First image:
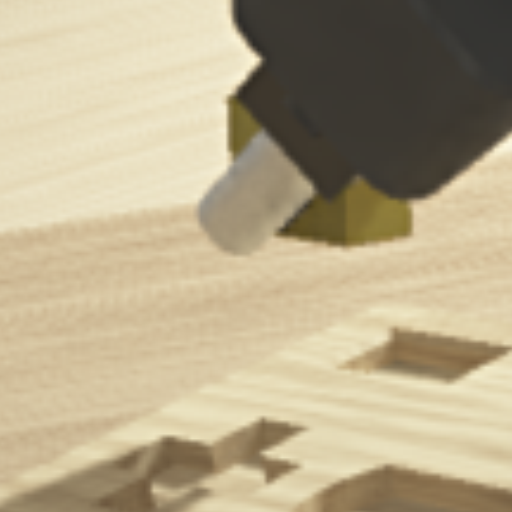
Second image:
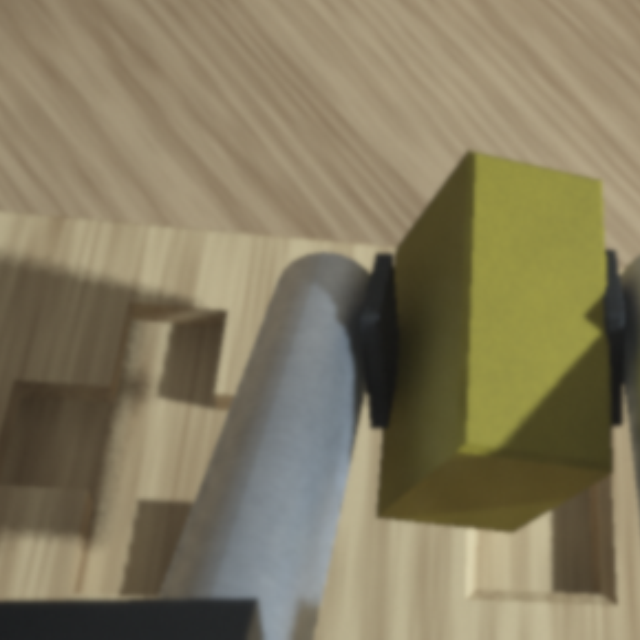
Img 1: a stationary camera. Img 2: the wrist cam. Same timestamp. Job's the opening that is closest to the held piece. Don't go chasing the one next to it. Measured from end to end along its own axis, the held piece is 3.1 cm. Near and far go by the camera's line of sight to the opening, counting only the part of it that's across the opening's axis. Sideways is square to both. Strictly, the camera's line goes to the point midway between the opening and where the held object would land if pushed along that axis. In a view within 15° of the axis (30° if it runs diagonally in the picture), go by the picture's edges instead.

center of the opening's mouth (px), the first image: [416, 356]
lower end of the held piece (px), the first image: [322, 234]
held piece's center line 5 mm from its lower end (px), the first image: [321, 212]
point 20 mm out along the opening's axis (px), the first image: [399, 276]
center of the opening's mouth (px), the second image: [541, 464]
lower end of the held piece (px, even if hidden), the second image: [449, 385]
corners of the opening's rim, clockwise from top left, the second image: [483, 349], [595, 357], [604, 591], [478, 586]
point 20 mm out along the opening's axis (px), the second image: [567, 423]
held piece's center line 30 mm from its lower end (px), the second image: [536, 302]
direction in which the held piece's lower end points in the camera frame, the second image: [-0.39, 0.52, 0.76]
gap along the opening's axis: 38 mm
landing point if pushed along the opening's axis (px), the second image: [416, 470]
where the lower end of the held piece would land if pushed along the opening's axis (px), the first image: [357, 391]
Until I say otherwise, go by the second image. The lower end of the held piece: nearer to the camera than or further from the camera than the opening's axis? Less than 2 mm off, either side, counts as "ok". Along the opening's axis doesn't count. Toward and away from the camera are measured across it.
nearer
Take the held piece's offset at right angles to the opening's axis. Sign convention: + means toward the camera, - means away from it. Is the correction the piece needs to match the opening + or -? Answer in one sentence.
The correction is -.
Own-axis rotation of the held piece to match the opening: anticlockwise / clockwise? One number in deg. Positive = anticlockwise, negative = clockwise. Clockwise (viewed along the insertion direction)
0.0
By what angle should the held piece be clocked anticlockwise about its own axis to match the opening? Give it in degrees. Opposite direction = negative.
0.0
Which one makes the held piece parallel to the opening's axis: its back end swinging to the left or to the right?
left
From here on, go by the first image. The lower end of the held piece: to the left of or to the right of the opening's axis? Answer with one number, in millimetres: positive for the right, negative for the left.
-15
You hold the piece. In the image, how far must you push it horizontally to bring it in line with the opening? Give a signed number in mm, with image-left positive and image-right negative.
-15 mm
